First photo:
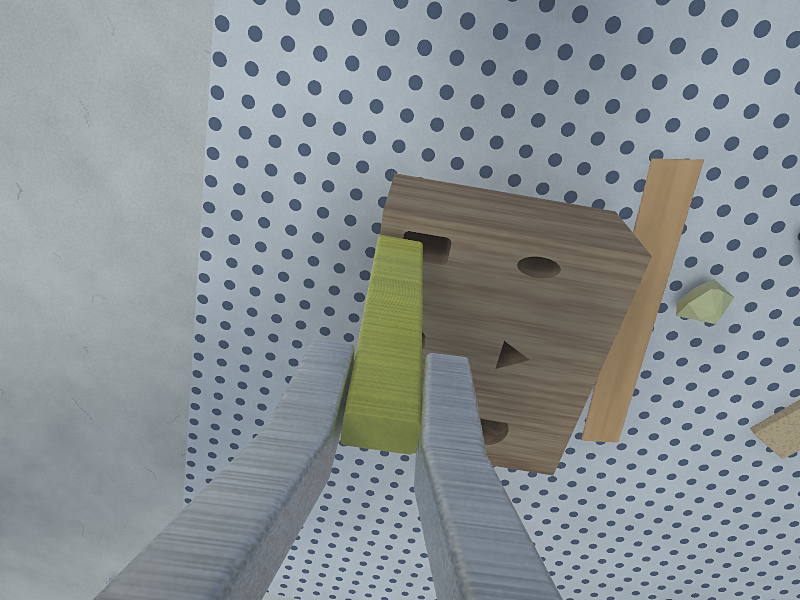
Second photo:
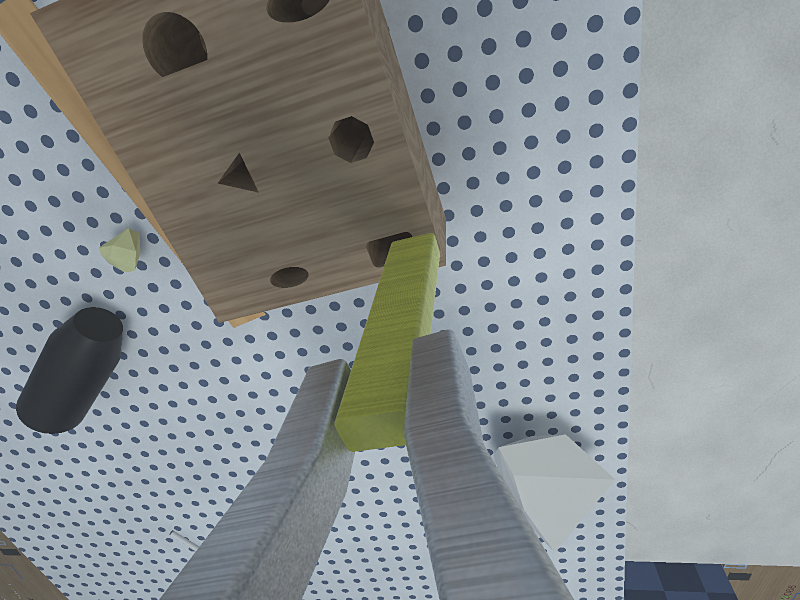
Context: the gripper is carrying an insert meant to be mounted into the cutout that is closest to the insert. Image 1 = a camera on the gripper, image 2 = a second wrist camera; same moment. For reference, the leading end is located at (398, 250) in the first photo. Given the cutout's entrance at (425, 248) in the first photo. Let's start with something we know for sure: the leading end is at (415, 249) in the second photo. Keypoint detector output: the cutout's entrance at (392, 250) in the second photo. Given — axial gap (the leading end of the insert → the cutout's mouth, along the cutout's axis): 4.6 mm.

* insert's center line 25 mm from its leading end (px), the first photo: (394, 292)
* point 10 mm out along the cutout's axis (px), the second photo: (388, 264)
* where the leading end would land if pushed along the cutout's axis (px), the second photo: (416, 242)
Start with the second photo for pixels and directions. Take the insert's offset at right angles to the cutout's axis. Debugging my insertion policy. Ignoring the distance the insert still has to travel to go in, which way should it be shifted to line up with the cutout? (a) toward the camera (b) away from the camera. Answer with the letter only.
b
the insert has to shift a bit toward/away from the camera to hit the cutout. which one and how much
away, 3.8 mm
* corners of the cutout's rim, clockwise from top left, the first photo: (404, 230), (452, 238), (446, 265), (399, 257)
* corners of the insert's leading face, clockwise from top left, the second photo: (389, 242), (433, 232), (441, 256), (398, 265)
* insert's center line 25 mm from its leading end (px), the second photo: (406, 291)
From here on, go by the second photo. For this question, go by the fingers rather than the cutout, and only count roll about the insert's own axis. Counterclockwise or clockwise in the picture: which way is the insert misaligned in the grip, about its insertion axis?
clockwise
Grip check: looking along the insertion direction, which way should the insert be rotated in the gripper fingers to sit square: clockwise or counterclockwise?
Counterclockwise
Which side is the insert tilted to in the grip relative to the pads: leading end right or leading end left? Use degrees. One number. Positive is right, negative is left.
2
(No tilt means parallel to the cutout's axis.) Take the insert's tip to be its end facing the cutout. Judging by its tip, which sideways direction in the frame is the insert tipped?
Right
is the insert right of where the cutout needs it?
yes
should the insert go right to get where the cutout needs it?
no
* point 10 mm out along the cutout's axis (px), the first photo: (424, 262)
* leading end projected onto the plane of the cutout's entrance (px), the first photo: (400, 244)
